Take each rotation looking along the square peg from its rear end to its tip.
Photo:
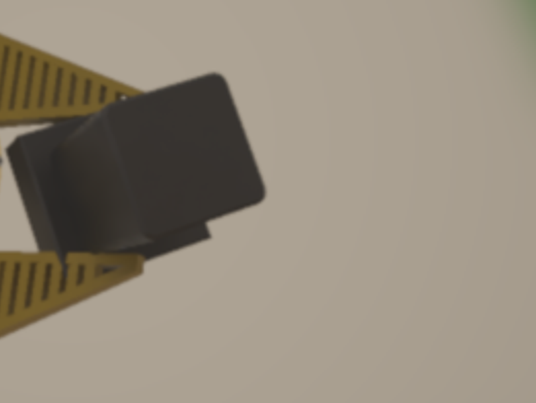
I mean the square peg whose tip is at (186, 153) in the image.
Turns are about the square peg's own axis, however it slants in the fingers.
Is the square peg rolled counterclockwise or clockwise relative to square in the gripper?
Clockwise
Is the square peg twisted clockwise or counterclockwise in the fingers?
Clockwise
